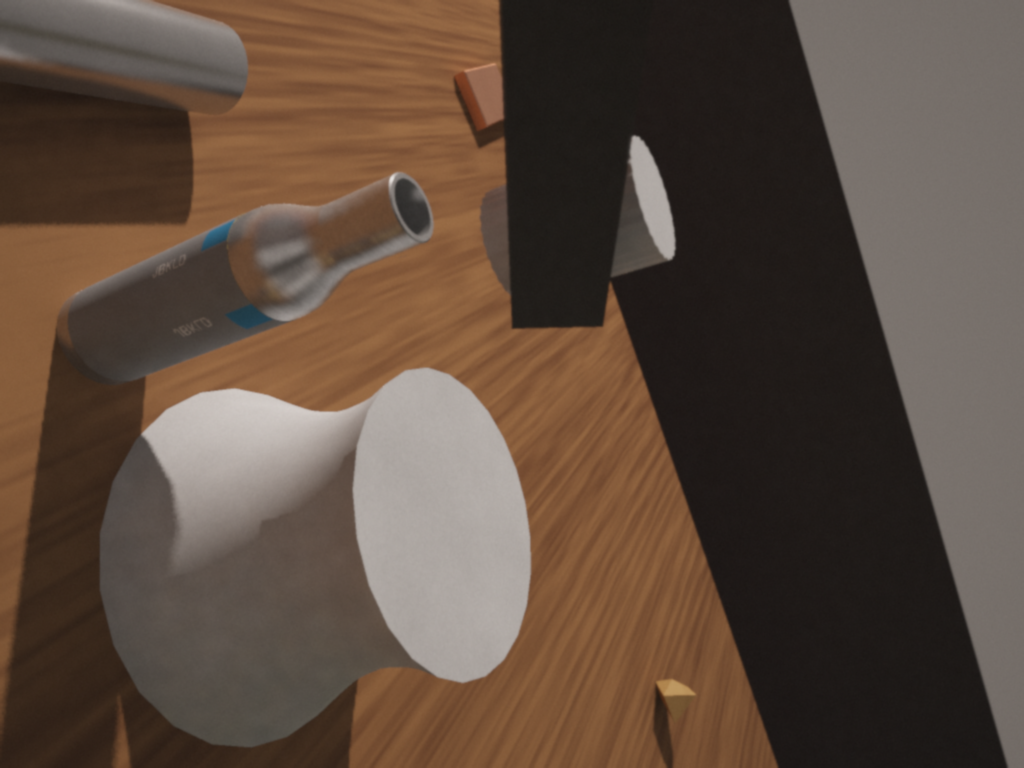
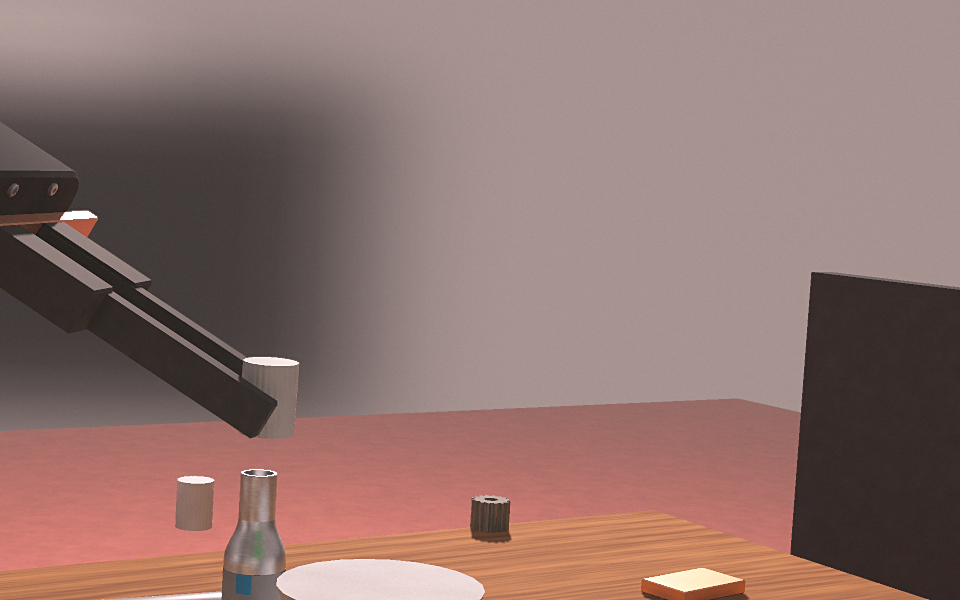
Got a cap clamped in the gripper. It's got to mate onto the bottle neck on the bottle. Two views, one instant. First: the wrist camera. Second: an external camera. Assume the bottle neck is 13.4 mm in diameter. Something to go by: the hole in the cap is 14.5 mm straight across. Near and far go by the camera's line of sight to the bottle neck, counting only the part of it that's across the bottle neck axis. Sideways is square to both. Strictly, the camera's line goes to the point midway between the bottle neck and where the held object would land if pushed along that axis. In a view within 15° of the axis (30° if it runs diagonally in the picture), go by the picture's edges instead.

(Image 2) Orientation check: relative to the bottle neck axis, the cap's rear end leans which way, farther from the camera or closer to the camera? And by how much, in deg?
Closer, 1.4 deg
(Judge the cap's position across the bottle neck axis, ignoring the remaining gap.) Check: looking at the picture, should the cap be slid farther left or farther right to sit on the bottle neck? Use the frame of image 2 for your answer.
Farther left
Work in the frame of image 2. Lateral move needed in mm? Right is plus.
-2 mm
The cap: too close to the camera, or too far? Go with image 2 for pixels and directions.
Too close
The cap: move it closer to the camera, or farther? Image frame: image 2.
Farther
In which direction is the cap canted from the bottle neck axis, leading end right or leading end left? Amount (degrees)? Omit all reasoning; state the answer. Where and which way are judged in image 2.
Left, 1.1 deg
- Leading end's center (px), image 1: [509, 246]
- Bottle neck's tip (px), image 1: [412, 207]
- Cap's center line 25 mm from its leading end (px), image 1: [648, 200]
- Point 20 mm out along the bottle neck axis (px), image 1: [507, 167]
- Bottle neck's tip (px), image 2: [259, 472]
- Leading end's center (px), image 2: [266, 433]
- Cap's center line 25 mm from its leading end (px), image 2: [271, 363]
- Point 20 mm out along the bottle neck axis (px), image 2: [261, 418]
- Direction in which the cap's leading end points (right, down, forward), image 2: [-0.08, 0.99, 0.10]
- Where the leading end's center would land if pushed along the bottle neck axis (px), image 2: [264, 480]
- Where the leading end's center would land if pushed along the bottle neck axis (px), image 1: [427, 276]
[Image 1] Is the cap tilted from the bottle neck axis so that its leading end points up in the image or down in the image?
Up
